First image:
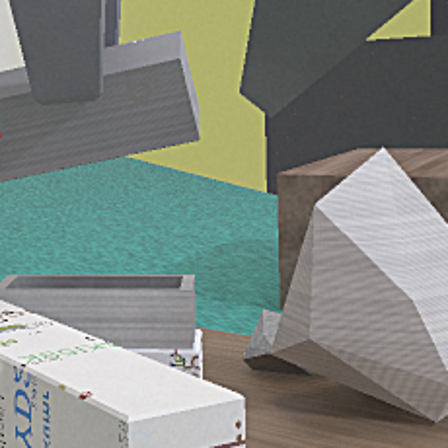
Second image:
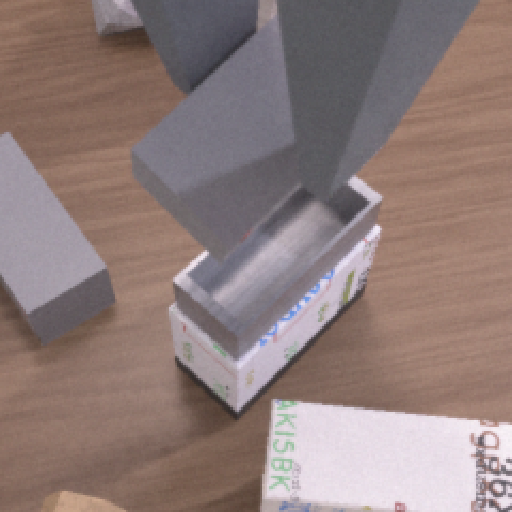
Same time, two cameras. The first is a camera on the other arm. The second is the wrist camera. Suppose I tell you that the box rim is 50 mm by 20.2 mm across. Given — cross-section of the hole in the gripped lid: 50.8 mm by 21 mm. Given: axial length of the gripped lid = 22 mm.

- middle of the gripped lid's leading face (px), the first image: [99, 144]
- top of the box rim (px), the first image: [95, 282]
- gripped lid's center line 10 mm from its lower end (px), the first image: [89, 109]
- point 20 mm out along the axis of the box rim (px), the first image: [93, 204]
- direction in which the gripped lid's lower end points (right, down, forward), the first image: [0.26, 0.92, 0.31]
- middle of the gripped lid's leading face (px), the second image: [273, 129]
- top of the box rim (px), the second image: [280, 237]
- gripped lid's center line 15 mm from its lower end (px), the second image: [284, 106]
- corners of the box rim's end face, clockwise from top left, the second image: [172, 279], [319, 148], [383, 197], [237, 337]
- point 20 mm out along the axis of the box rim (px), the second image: [285, 190]
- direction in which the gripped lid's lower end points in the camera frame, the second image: [-0.14, 0.11, 0.98]
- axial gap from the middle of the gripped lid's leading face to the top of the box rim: 35.0 mm
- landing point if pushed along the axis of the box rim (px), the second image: [267, 219]
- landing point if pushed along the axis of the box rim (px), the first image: [102, 278]
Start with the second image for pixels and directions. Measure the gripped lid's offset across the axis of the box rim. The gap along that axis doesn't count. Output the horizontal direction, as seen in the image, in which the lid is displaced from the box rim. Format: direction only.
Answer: left
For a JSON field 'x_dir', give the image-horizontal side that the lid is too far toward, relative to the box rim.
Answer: left
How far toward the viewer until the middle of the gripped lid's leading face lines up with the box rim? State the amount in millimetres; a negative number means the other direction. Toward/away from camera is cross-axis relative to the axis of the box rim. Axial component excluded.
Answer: 4.4
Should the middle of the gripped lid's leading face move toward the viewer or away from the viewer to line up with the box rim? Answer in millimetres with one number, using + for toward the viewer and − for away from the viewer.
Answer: 4.4
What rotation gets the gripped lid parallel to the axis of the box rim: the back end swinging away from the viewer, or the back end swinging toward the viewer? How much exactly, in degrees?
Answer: 20° away
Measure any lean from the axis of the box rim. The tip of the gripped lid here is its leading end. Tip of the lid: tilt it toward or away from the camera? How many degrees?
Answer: Toward, 20°
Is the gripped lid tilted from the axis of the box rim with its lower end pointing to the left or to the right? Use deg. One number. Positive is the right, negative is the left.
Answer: -7
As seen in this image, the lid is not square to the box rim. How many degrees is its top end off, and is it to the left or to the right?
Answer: 7 degrees, to the right
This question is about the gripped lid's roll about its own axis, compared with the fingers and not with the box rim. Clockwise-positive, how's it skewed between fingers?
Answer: +2°
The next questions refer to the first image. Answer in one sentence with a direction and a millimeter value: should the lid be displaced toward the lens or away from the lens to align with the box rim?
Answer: It should be displaced 5.2 mm toward the lens.
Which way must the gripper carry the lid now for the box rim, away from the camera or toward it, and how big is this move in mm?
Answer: Toward the camera, 5.2 mm.
